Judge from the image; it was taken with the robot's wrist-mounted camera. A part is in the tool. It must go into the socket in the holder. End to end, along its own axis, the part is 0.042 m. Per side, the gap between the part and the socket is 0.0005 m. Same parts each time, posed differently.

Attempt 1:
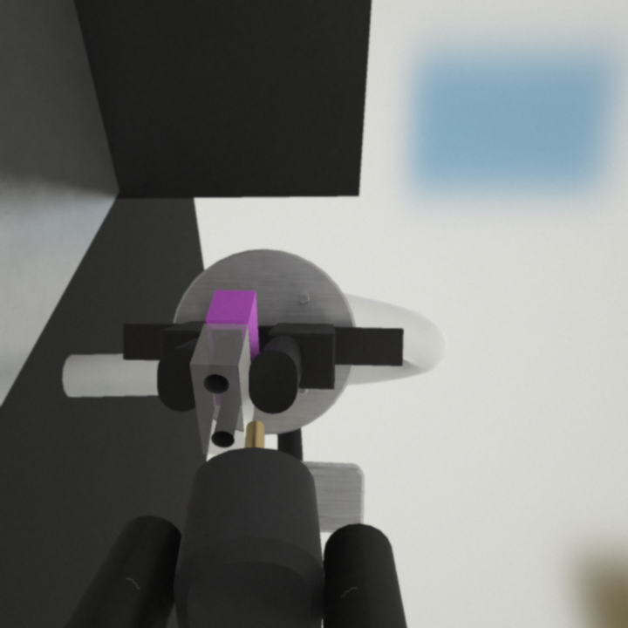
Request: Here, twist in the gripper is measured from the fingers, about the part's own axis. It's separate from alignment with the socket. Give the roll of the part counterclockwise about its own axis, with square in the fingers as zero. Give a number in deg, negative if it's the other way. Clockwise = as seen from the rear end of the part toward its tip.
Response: -1
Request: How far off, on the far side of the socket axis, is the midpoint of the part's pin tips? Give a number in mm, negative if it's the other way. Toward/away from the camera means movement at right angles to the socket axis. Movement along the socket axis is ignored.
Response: 2.7
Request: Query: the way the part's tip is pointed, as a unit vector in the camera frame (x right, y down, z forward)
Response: [-0.07, -0.47, 0.88]
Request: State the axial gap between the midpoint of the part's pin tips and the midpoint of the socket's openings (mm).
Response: 10.0

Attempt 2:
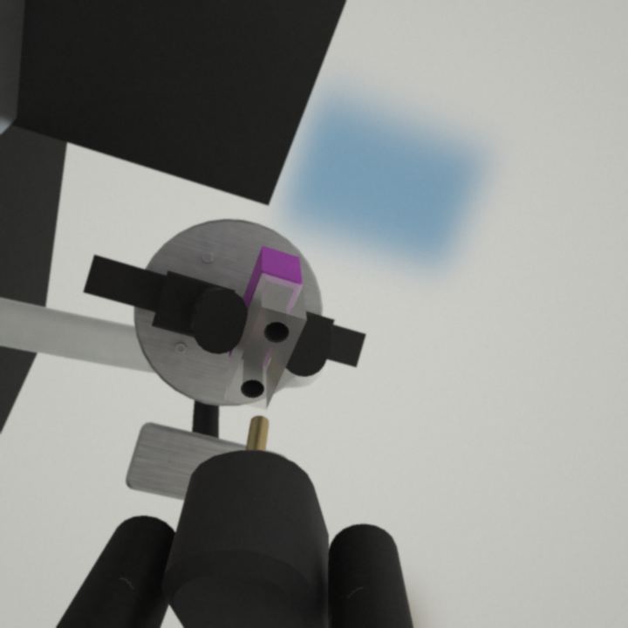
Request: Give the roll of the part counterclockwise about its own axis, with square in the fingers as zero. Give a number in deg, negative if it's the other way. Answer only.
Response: 13
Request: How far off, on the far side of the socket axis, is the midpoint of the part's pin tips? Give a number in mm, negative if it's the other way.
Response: 12.7
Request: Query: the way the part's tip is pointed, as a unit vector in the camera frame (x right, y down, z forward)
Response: [0.03, -0.54, 0.84]
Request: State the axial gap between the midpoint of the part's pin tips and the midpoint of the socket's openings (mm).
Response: 18.2

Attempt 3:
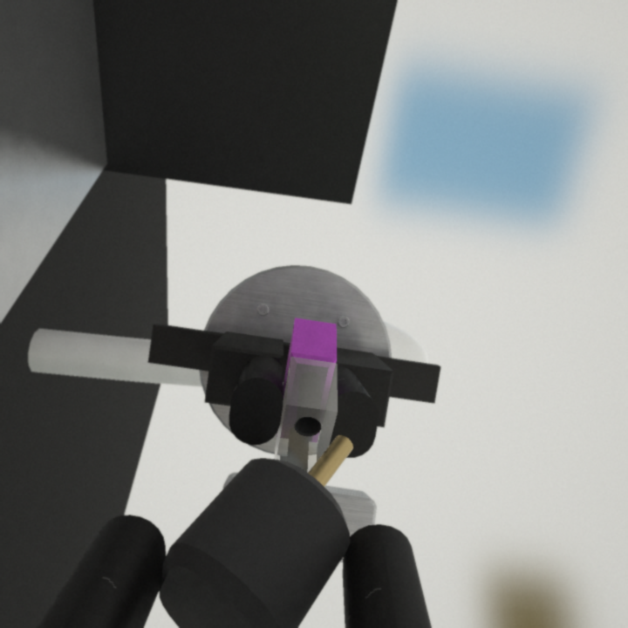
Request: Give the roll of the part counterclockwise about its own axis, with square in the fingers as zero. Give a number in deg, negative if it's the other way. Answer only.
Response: -21
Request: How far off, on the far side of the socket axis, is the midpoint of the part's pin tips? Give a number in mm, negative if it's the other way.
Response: -2.4
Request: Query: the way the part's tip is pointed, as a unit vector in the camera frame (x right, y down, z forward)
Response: [0.55, -0.50, 0.67]
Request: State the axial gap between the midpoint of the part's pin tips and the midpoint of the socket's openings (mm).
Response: 3.4

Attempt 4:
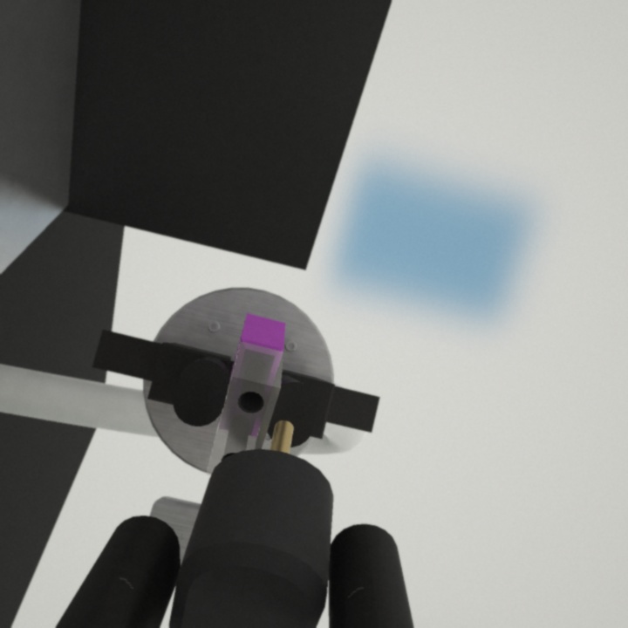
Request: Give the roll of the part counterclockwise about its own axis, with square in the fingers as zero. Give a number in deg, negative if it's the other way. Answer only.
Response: -12
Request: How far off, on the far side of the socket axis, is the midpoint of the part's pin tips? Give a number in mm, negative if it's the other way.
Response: 1.8
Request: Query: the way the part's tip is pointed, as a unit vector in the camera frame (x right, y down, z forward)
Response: [0.09, -0.49, 0.87]
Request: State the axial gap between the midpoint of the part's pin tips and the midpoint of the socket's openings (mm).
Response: 4.6

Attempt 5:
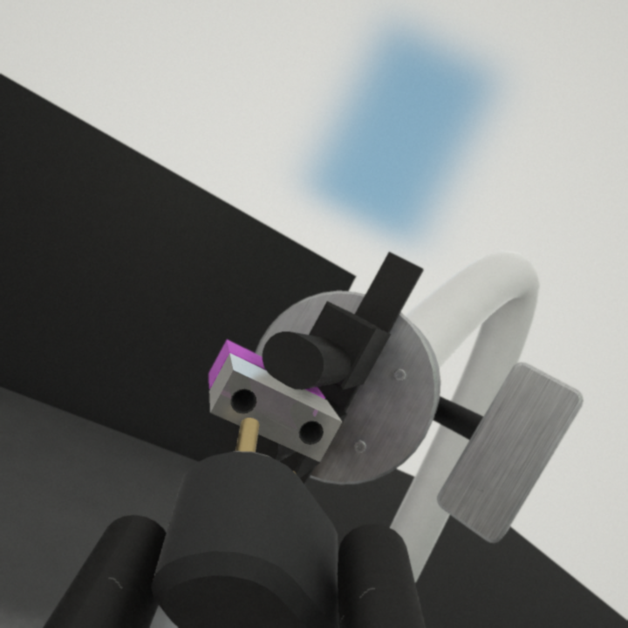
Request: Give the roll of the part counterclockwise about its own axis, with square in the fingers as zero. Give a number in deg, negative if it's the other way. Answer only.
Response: 27
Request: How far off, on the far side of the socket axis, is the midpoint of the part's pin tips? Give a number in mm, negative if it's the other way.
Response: 5.6
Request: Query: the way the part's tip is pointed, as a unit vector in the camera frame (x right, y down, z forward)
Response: [0.03, -0.54, 0.84]
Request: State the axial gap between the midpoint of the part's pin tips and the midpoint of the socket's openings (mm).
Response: 3.3

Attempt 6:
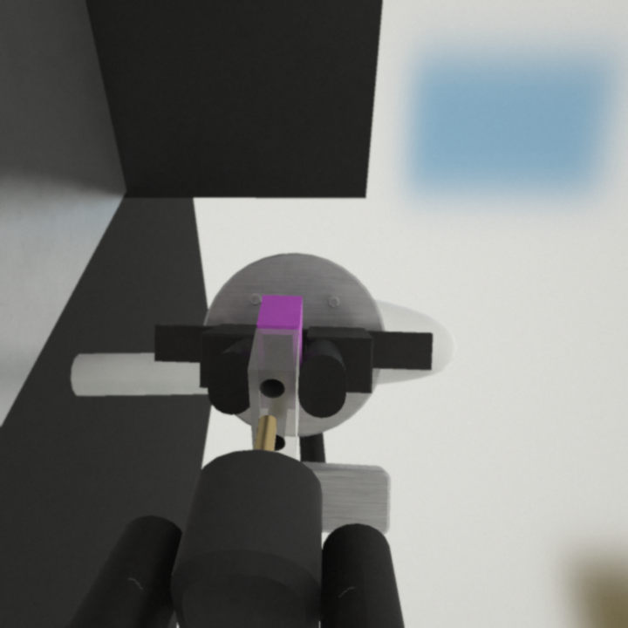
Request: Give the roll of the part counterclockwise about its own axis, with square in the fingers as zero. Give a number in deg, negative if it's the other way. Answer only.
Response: 0
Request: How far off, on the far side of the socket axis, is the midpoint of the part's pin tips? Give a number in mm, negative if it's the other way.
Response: 0.0
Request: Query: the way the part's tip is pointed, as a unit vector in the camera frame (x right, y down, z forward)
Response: [0.03, -0.54, 0.84]
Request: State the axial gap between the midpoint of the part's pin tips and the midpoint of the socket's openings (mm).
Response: 11.2

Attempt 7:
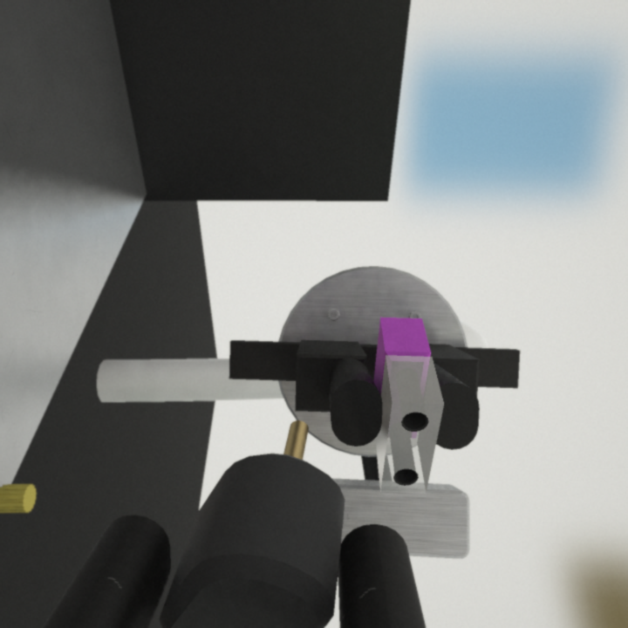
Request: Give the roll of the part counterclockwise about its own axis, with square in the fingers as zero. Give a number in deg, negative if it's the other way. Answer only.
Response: -26
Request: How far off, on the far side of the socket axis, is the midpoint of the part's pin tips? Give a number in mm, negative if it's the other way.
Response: -2.7
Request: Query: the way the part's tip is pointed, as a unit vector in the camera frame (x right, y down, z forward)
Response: [0.14, -0.54, 0.83]
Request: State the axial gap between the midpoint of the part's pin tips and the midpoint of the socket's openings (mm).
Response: 1.4

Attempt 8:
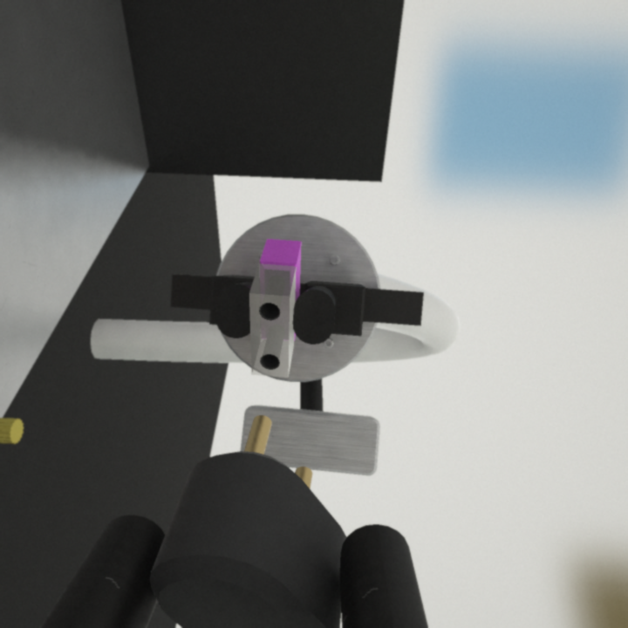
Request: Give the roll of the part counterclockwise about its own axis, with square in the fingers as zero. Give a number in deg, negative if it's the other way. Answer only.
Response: 31
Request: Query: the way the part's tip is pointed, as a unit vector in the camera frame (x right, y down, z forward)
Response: [0.13, -0.57, 0.81]
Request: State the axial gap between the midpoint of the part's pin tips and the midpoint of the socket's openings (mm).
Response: 41.6
